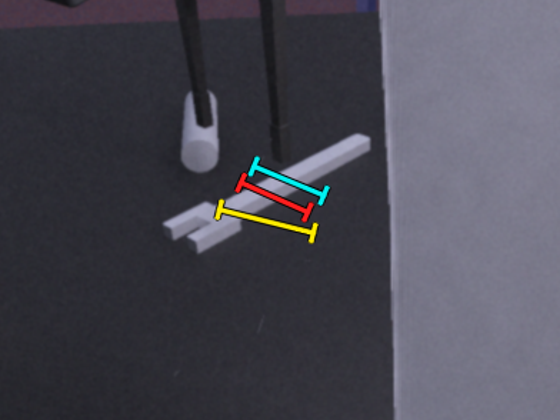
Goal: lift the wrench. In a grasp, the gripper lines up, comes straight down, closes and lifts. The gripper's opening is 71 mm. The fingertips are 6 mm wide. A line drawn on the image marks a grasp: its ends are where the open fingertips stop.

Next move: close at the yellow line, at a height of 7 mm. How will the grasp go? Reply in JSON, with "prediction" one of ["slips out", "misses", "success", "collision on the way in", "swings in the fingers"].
{"prediction": "collision on the way in"}
